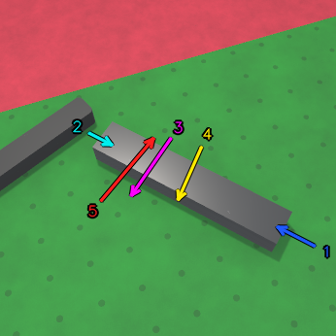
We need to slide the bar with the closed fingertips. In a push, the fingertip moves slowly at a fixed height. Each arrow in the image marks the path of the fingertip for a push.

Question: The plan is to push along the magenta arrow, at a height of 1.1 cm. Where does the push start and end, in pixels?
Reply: From (170, 138) to (131, 195)

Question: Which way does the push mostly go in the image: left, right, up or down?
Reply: down

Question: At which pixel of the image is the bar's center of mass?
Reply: (188, 183)

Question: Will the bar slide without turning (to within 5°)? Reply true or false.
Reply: false
